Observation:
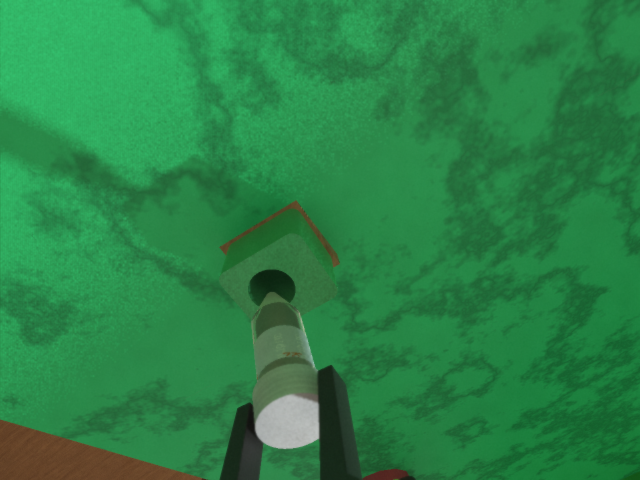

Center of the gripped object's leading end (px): [271, 296]
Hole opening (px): [271, 290]
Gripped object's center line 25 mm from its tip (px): [278, 330]
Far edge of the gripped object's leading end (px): [271, 301]
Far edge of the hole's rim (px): [270, 309]
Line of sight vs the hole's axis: 32°
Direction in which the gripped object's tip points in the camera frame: [-0.21, -0.46, 0.86]
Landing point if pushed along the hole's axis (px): [272, 286]
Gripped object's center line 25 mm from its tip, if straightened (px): [269, 329]

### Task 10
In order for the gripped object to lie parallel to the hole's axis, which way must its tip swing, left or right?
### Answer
Right

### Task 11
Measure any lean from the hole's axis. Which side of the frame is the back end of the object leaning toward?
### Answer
Right

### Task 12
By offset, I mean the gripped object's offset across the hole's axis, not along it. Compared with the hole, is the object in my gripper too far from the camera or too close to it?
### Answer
It's too close to the camera.

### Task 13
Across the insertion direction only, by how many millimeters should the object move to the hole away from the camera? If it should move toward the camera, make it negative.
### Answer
+2.1 mm

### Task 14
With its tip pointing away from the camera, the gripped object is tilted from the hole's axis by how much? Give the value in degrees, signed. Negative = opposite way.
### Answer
-2
